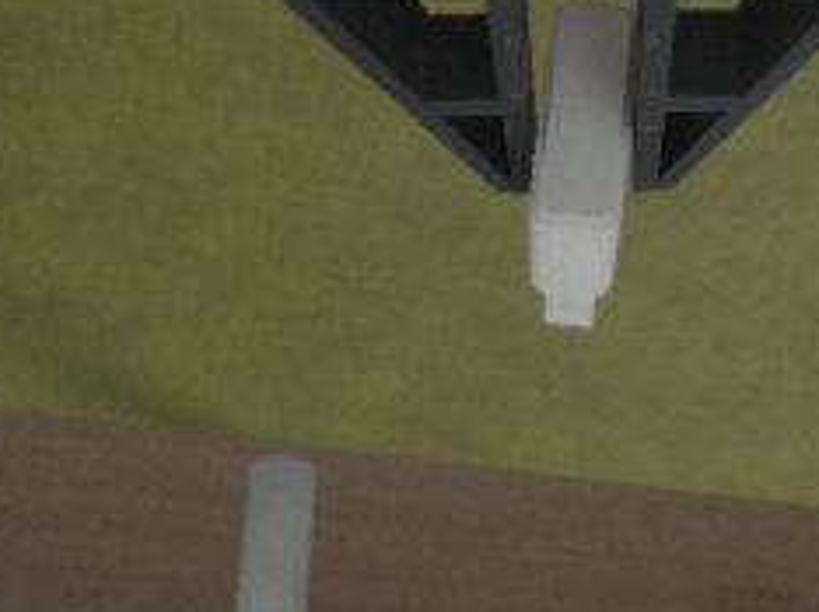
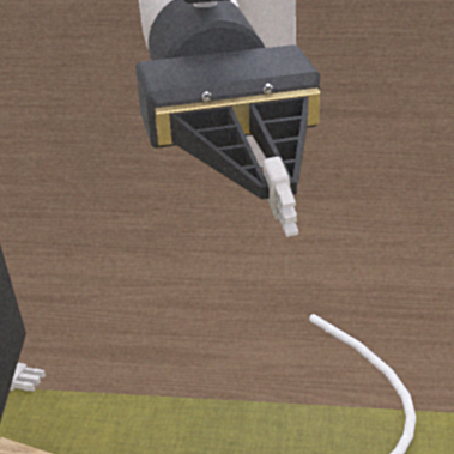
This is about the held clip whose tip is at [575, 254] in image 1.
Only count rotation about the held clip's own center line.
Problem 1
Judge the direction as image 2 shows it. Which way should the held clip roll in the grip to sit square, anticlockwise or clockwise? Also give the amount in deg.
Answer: Clockwise, 6°
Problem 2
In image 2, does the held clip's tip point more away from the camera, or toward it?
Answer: Toward
